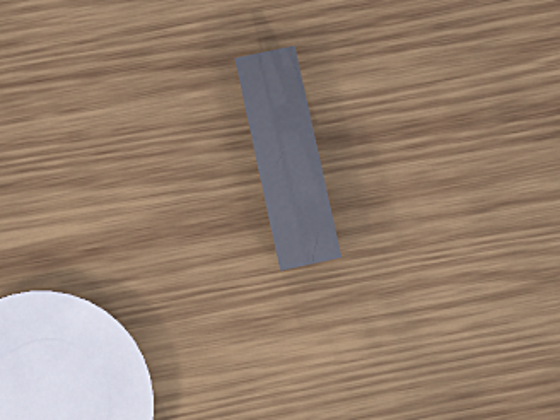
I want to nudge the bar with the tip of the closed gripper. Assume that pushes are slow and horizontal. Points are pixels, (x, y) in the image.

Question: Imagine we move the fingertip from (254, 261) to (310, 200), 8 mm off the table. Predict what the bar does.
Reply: It slides, and turns counterclockwise by about 25° (seen from above).
